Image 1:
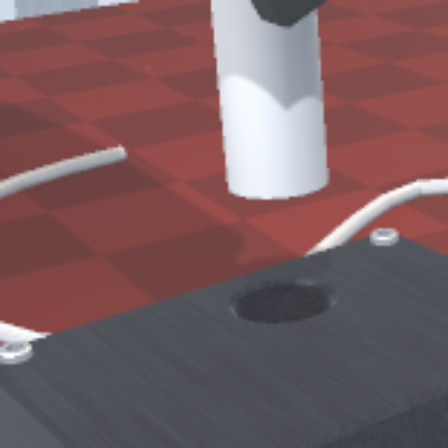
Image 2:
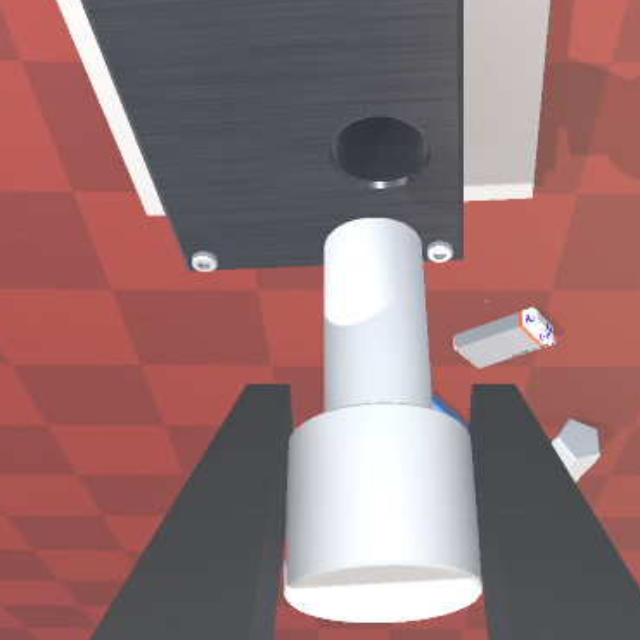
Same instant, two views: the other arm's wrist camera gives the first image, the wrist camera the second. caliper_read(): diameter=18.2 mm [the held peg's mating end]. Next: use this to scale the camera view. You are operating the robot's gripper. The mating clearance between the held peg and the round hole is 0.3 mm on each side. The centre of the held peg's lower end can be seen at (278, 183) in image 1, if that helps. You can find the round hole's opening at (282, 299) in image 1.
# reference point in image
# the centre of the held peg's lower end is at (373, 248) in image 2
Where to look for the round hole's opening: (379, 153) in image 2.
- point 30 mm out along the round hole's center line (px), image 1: (270, 148)
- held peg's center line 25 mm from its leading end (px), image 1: (267, 47)
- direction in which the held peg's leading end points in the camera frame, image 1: [0.04, 0.94, 0.33]
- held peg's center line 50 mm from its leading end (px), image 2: (381, 500)
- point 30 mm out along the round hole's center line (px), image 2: (379, 274)
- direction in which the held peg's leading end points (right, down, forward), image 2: [-0.03, -0.84, 0.55]
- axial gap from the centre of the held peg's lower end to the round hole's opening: 23.6 mm
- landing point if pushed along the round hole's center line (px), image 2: (373, 155)
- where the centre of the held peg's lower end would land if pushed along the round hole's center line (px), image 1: (288, 301)

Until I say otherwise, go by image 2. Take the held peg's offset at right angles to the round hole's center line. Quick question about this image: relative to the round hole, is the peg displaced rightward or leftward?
It's displaced leftward.

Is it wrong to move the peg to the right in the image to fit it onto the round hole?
No

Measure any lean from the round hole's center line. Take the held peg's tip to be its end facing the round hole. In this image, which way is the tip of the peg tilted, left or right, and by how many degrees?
Left, 1.8 degrees

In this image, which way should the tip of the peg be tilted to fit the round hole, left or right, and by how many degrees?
Right, 1.8 degrees

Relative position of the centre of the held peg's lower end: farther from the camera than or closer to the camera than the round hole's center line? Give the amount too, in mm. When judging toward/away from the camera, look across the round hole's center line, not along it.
farther, 0.5 mm
